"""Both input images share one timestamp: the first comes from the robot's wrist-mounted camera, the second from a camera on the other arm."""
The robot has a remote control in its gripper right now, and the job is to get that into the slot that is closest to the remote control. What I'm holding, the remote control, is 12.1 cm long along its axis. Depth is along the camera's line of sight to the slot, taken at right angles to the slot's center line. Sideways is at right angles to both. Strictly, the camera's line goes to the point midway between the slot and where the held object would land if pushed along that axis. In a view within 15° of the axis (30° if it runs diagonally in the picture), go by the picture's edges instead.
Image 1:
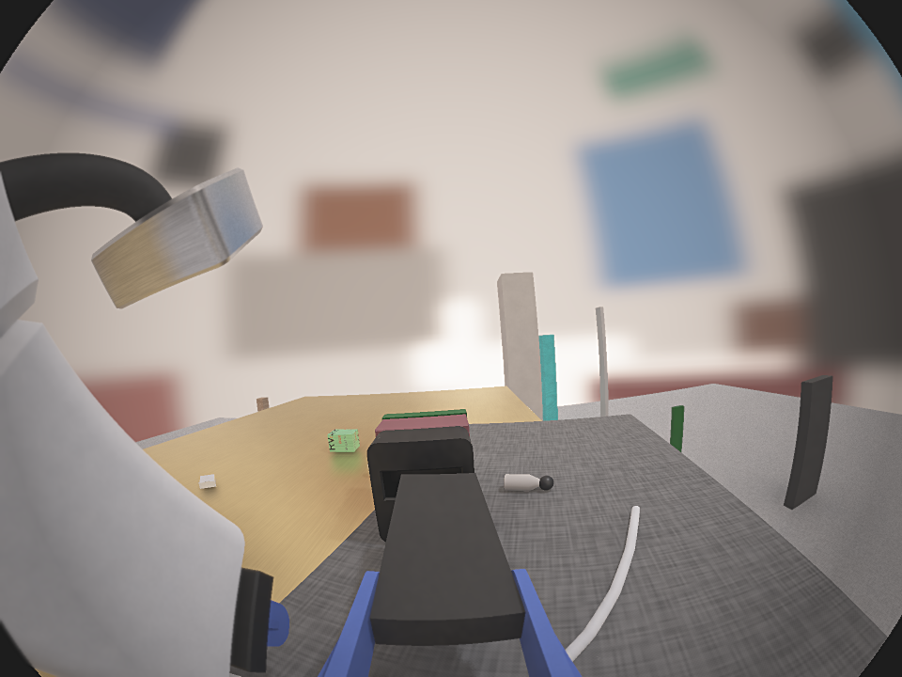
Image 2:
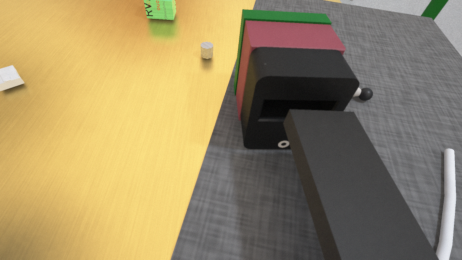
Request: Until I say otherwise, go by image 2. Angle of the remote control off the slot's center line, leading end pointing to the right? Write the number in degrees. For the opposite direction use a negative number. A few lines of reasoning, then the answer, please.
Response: Leading end at (318, 117)
50 mm back along its center line: (347, 183)
If it were straight, that would be at (344, 183)
The difference has a component of 2.6 px to the right
At about 1.93 px/mm, that's 2.6 / 1.93 = 1.3 mm
Its back end leans asin(1.3 / 50) = 1° that way, so its leading end points to the left
Final answer: -1
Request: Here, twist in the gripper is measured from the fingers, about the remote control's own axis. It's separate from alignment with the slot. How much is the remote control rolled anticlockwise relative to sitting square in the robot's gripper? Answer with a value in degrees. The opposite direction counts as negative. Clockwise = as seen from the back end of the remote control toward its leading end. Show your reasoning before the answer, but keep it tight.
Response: Across its leading end, its midline runs from (286, 116) to (348, 118)
Square in the fingers, that would run from (286, 116) to (348, 118)
So it's rolled about 0°
Final answer: 0
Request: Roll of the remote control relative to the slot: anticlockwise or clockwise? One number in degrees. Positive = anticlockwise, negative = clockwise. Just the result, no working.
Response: -4
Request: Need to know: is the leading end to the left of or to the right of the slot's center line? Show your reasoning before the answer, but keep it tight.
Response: Leading end at (318, 117), slot at (297, 111)
Gap along the axis ≈ 9.5 mm
Pushed straight in, it lands at (314, 107)
Its miss has a component of 17.0 px to the right
Scale that way ≈ 1.46 px/mm
Offset = 17.0 / 1.46 = 11.6 mm
Final answer: Right
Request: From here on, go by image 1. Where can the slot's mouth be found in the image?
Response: (422, 484)
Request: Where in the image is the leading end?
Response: (438, 484)
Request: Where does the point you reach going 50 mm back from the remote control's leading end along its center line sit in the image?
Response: (441, 524)
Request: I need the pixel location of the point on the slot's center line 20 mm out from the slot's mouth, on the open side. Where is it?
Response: (420, 497)
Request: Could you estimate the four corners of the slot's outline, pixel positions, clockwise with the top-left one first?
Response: (381, 472), (461, 468), (462, 495), (385, 498)
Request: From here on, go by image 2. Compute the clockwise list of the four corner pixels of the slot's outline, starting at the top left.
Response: (264, 100), (337, 102), (326, 120), (259, 120)
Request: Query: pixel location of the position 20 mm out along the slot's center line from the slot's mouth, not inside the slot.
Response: (304, 132)
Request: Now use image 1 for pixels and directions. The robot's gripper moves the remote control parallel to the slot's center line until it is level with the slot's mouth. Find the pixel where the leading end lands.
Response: (438, 478)
